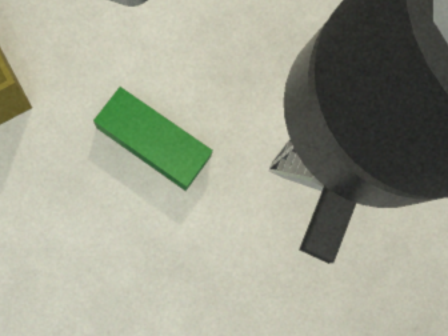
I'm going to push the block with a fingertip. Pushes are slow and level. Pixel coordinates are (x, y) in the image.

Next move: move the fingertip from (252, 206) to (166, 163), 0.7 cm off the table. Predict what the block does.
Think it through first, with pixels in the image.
In the image, it goes mostly left.
The center of mass is at (153, 139).
The push's line passes below the center of mass.
Pushing left, below the center of mass, turns it clockwise.
Answer: It slides, and turns clockwise by about 5° (seen from above).
